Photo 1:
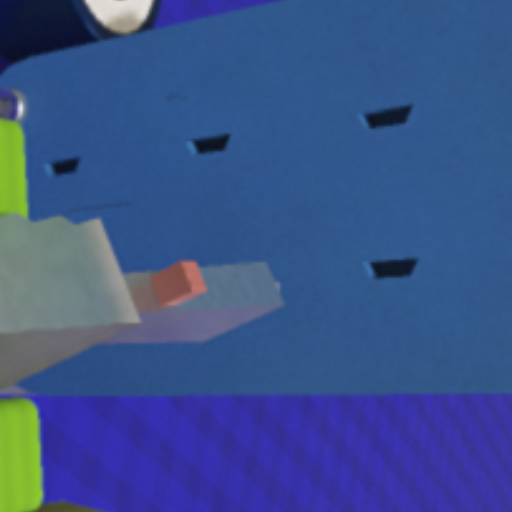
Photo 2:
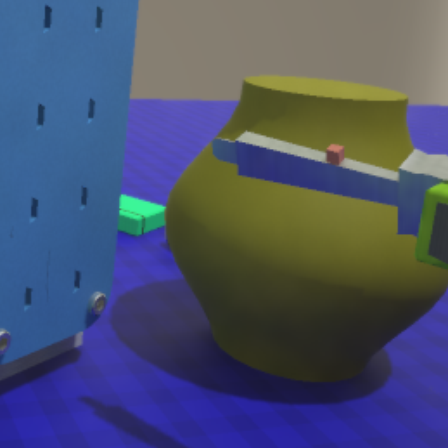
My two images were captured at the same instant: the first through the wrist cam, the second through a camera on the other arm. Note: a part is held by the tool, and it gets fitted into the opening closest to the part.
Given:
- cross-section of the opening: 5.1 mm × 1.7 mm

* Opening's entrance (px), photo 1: [390, 268]
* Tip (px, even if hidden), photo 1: [263, 300]
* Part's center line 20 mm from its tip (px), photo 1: [143, 307]
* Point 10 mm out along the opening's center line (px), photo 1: [356, 268]
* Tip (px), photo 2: [213, 146]
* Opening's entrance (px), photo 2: [91, 110]
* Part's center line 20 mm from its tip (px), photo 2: [323, 172]
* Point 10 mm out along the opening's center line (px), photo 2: [132, 119]
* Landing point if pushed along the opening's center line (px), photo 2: [98, 119]
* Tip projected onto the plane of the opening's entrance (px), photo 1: [370, 295]
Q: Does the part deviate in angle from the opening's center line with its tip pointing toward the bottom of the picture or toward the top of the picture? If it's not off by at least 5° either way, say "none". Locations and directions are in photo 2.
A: none
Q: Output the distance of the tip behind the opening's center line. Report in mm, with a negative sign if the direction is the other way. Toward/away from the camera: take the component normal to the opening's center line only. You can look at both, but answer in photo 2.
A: 2.7
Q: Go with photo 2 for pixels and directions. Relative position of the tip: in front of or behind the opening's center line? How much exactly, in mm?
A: Behind, 2.7 mm
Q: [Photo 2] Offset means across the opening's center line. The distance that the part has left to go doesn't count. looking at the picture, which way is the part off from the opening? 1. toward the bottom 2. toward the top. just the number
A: 1
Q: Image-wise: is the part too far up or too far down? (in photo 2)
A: Too far down
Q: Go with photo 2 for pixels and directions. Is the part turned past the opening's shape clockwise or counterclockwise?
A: counterclockwise
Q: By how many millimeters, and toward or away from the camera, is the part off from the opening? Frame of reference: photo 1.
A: 1.9 mm away from the camera.
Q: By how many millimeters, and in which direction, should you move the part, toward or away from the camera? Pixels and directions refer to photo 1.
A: 1.9 mm toward the camera
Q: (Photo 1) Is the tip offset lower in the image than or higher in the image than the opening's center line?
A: Lower
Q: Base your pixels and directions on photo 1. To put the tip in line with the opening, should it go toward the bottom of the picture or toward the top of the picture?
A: Up
